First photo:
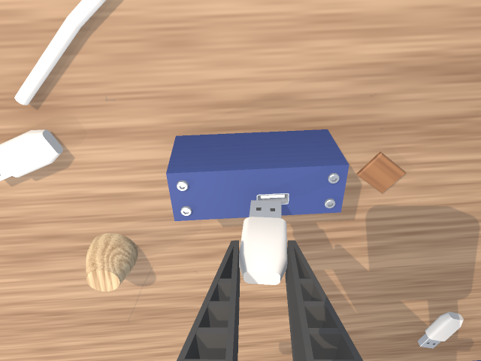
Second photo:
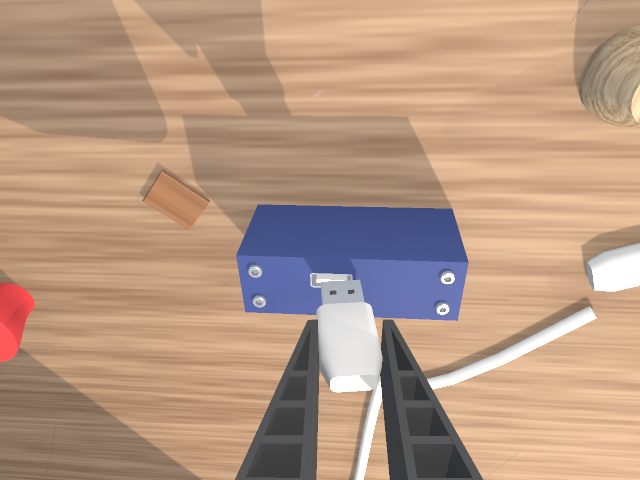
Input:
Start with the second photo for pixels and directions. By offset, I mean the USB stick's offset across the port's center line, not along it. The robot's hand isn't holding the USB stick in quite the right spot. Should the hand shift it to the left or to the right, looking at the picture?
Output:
It should shift it to the left.
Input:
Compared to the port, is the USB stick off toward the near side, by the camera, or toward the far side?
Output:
Toward the near side, 0.7 mm.
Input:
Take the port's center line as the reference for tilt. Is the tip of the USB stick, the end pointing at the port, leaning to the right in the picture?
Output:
No
